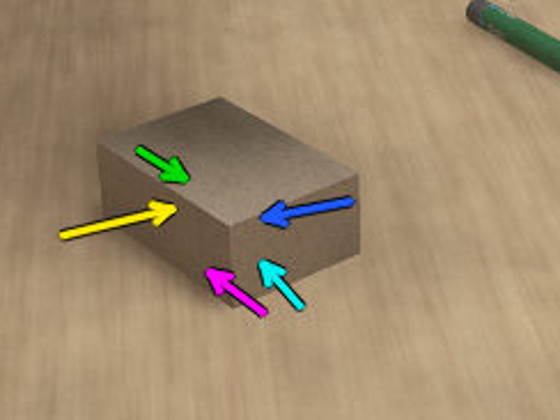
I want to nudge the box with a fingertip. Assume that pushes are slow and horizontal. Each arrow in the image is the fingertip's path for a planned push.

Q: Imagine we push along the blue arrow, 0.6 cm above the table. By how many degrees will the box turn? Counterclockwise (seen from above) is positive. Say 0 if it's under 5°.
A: 0
